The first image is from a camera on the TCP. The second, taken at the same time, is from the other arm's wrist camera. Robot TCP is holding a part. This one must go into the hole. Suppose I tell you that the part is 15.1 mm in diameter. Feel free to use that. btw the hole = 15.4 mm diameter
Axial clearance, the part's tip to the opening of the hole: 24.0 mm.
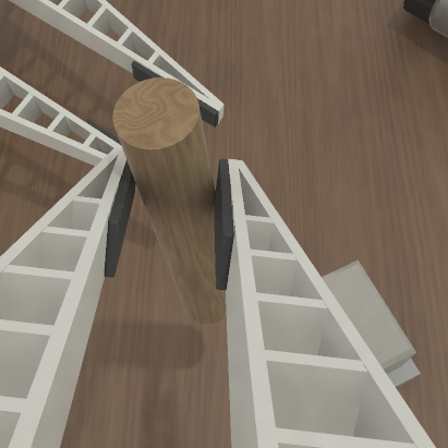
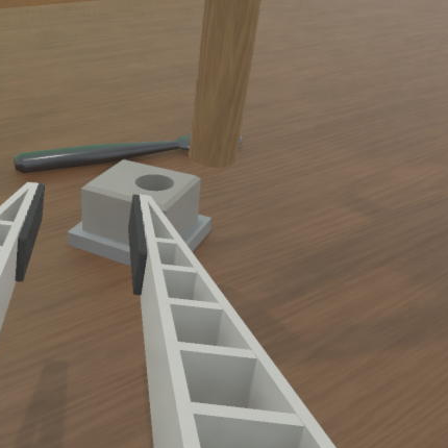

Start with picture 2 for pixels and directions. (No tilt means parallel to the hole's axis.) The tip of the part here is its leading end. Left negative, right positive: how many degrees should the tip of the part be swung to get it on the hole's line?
2°
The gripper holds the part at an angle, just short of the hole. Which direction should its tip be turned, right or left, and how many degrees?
Right, 2 degrees
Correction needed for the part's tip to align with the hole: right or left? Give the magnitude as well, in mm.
Left, 19.6 mm
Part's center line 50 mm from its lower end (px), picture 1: [185, 219]
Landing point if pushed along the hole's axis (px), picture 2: [207, 221]
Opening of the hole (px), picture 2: [154, 182]
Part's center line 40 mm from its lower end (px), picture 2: [228, 30]
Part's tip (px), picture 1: [208, 297]
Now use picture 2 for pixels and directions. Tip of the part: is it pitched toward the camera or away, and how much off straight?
Away, 6°
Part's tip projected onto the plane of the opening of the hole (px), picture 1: [208, 321]
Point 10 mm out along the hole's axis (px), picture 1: [326, 328]
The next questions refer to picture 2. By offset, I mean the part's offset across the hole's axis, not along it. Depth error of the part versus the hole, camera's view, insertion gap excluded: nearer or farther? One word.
nearer
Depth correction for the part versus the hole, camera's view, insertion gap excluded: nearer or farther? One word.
farther
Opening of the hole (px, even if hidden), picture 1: [322, 337]
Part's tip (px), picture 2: [212, 156]
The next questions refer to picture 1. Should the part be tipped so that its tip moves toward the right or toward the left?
Its tip should move toward the left.
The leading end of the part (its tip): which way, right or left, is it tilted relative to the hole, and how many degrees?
Right, 6°
